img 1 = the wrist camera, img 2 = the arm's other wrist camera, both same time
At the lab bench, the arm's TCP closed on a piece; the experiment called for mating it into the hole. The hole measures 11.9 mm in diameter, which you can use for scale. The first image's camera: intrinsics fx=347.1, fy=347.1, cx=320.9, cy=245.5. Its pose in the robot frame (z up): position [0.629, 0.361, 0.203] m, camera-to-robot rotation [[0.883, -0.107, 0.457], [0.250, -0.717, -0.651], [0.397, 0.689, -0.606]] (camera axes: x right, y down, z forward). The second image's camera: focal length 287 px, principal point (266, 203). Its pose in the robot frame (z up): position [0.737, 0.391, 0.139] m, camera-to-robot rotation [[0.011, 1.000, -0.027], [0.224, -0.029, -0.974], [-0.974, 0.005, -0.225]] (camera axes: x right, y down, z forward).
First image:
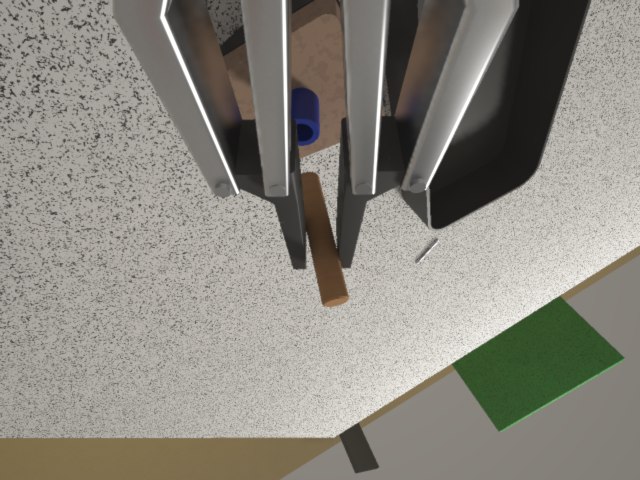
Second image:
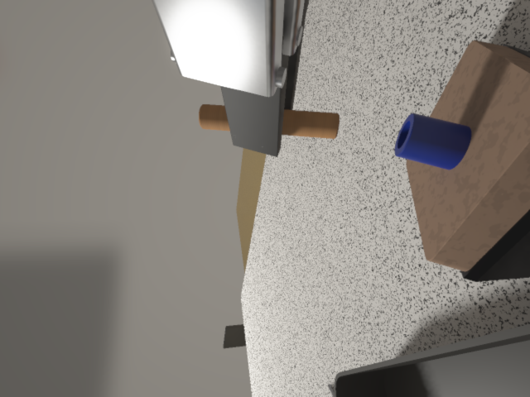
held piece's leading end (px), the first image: (307, 178)
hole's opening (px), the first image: (301, 132)
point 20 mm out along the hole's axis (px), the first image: (301, 163)
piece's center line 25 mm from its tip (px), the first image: (317, 224)
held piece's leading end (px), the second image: (337, 126)
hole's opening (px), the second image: (403, 134)
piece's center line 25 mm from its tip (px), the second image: (280, 122)
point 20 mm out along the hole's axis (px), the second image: (356, 123)
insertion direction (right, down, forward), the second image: [0.95, 0.28, -0.11]
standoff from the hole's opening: 28 mm
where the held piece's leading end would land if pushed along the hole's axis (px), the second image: (401, 142)
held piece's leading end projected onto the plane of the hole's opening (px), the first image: (307, 135)
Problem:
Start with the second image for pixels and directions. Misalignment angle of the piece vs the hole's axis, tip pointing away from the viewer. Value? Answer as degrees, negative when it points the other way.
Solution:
5
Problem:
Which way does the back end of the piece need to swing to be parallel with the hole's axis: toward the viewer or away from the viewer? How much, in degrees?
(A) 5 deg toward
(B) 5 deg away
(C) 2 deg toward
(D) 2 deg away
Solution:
B
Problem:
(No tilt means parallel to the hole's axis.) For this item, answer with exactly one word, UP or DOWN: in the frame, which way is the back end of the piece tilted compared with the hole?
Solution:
DOWN
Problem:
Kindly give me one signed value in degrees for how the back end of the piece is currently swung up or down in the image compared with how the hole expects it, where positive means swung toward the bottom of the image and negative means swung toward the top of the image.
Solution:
+10°
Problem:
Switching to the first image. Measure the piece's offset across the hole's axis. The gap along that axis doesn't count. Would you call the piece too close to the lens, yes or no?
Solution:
No
